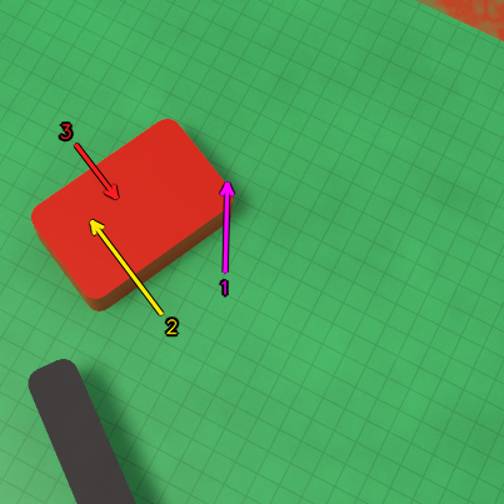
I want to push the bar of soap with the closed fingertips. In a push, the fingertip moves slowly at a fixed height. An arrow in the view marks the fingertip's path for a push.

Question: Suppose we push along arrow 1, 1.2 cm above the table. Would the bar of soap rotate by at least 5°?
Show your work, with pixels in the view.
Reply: The push goes from (225, 271) to (227, 184).
In the view, it goes mostly up.
The center of mass is at (133, 214).
The push's line passes right of the center of mass.
Pushing up, right of the center of mass, turns it counterclockwise.
Answer: Yes
